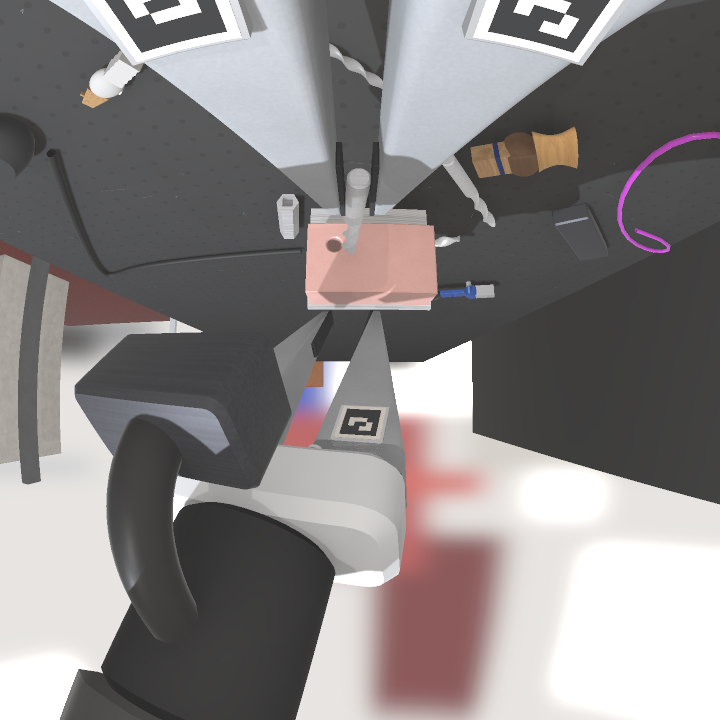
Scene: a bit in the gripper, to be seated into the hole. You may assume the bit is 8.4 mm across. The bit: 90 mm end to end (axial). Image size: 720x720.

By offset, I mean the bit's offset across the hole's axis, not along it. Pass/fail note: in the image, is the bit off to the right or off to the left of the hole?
Off to the right

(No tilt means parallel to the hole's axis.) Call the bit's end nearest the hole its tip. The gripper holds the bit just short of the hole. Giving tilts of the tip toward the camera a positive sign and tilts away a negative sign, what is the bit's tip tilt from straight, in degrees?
-6°

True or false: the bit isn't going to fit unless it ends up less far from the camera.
False

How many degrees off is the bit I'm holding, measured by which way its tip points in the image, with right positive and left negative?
-2°

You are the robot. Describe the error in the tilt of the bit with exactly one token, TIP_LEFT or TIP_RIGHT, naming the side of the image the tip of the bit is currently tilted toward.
TIP_LEFT
